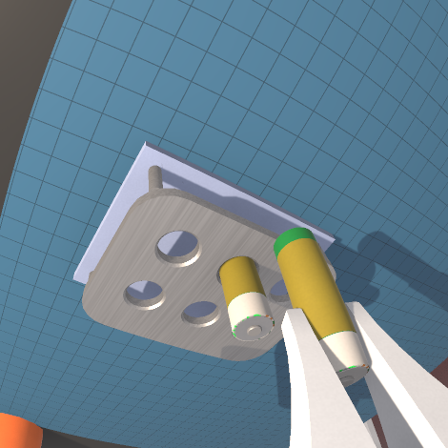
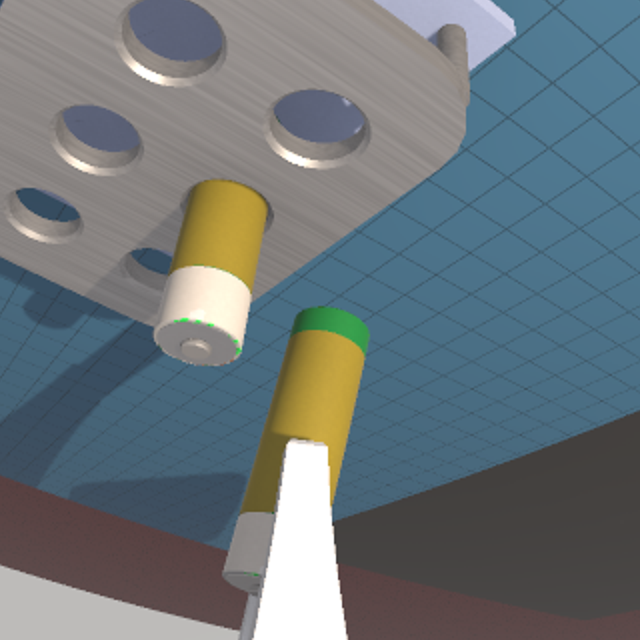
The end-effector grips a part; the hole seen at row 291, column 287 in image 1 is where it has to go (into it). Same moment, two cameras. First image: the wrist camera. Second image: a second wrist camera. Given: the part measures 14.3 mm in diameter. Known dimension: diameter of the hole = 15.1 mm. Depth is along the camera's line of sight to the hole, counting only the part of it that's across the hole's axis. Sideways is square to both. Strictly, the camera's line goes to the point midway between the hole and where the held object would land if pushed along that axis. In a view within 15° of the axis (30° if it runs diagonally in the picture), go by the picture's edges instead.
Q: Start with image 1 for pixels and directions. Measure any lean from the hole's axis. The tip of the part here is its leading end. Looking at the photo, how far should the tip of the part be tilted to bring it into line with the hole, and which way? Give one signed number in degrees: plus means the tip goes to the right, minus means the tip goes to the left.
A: -3°

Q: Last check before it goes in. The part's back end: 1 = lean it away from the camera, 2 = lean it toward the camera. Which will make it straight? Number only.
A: 2

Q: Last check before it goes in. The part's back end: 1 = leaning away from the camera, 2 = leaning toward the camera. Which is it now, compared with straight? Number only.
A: 1

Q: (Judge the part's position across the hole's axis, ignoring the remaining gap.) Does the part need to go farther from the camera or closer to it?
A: Farther from the camera, by 35 mm.
